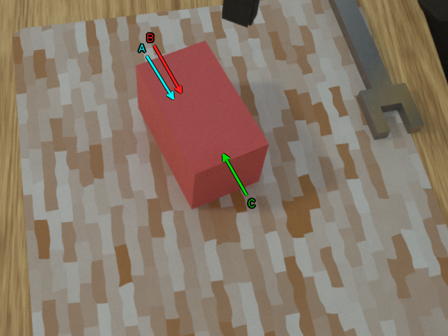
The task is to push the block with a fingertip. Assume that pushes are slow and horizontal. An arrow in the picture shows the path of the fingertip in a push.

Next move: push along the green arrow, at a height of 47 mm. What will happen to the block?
It slides along with almost no turn.

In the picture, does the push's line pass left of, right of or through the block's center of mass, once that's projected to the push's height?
Through it

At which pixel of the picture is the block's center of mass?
(198, 124)

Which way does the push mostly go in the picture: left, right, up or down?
up

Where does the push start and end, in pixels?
From (246, 194) to (223, 154)
